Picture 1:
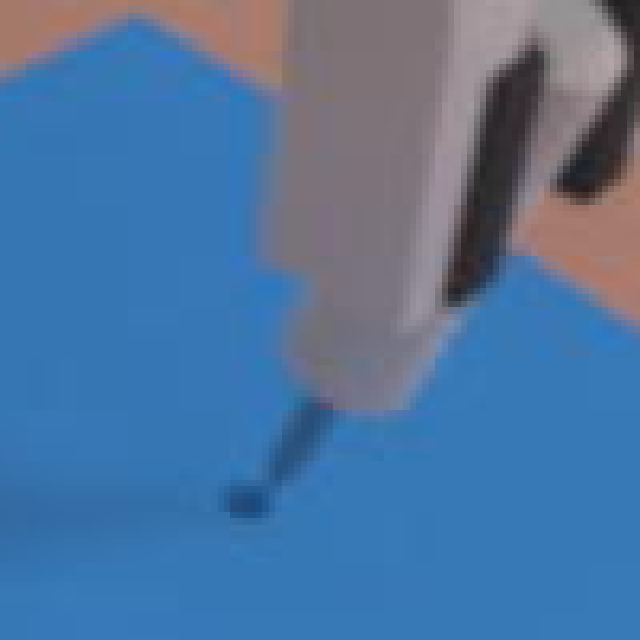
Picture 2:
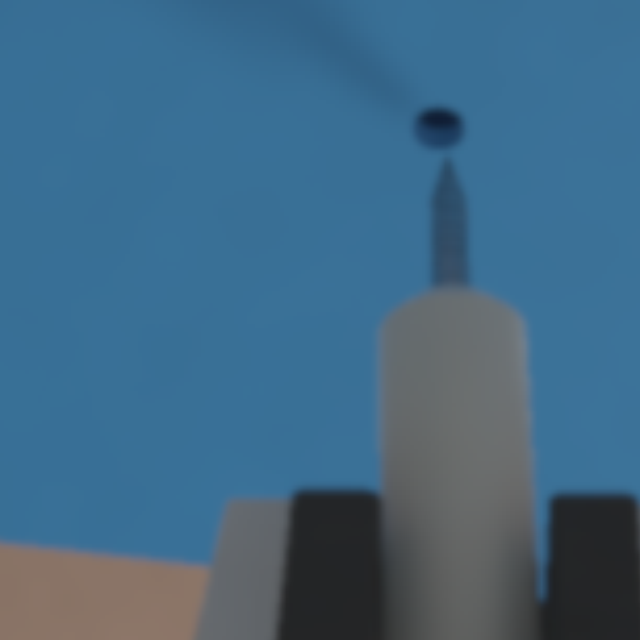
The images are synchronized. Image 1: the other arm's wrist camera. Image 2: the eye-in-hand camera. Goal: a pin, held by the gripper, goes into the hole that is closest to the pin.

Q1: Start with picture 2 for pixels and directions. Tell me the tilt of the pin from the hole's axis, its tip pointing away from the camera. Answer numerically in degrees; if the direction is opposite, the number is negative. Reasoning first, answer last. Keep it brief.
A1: Tip at (447, 158)
30 mm back along its center line: (457, 499)
If it were straight, that would be at (439, 416)
The difference has a component of 96.7 px further from the camera
At about 10.8 px/mm, that's 96.7 / 10.8 = 9.0 mm
Its rear end leans asin(9.0 / 30) = 17° that way, so its tip points nearer to the camera
Answer: -17

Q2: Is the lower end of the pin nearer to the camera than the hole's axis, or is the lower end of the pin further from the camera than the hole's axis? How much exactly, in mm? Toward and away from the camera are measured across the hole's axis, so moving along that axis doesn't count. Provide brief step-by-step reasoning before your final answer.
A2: Picture 2: tip at (447, 158), hole at (439, 128)
Picture 1: tip at (269, 489), hole at (245, 501)
Let g be the gap along the axis, d the offset away from picture 2's camera, and s the offset to the right in picture 2
s ≈ 0.7 mm
In picture 2 it looks 2.3 mm out along the axis: 0.56 g + 0.83 d = 2.3
In picture 1 it looks 1.2 mm out along the axis: 0.75 g - 0.35 d + 0.56 s = 1.2
Solving: g = 1.8 mm, d = 1.6 mm
Answer: further, 1.6 mm

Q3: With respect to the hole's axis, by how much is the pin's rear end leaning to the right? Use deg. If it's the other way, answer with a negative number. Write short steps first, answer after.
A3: Tip at (447, 158)
30 mm back along its center line: (457, 499)
If it were straight, that would be at (439, 416)
The difference has a component of 22.0 px to the right
At about 14.88 px/mm, that's 22.0 / 14.88 = 1.5 mm
Its rear end leans asin(1.5 / 30) = 3° that way, so its tip points to the left
Answer: 3
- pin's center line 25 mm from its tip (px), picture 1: (395, 283)
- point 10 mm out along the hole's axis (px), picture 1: (258, 403)
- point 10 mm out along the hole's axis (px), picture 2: (436, 203)
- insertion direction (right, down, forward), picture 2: [0.00, -0.60, 0.80]
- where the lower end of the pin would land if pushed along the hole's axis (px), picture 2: (447, 145)
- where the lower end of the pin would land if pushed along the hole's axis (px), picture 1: (267, 506)
